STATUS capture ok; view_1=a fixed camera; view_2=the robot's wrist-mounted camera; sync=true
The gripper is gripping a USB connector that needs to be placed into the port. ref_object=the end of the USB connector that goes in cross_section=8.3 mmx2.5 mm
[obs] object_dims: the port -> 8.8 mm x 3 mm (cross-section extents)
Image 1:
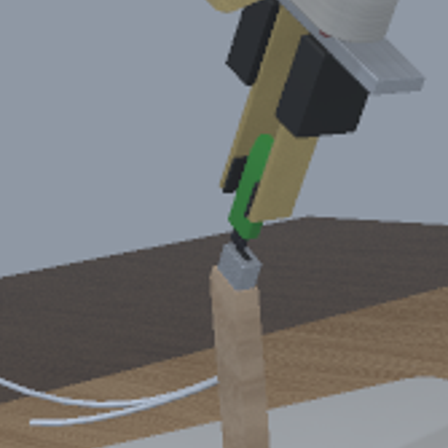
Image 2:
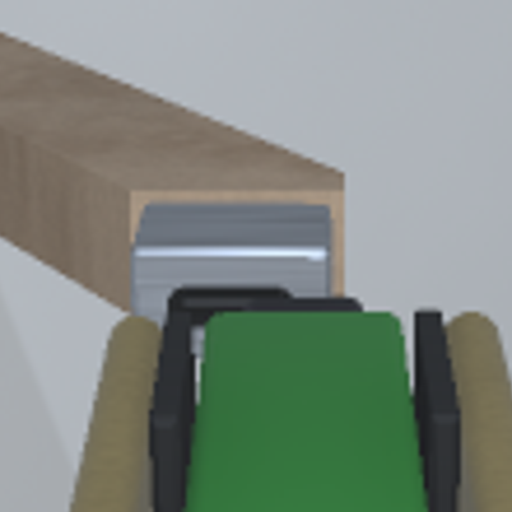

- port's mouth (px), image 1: (243,253)
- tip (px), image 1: (237,244)
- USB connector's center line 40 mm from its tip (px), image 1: (268,153)
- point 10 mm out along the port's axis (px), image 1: (250,231)
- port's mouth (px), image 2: (231,306)
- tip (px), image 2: (303,312)
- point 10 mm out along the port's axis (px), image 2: (224,360)
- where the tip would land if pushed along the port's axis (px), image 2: (303,311)
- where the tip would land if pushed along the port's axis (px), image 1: (237,245)
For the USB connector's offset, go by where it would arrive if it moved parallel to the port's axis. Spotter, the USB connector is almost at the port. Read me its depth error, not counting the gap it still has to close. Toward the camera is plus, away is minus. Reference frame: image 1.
-3.9 mm
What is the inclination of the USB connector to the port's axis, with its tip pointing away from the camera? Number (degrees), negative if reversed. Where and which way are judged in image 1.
-2
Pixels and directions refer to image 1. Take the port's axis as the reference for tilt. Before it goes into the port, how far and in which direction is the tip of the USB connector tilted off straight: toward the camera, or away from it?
2° toward the camera
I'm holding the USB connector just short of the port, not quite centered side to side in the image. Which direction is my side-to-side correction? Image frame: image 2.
Leftward.
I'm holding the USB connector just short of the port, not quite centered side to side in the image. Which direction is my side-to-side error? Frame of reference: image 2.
Rightward.
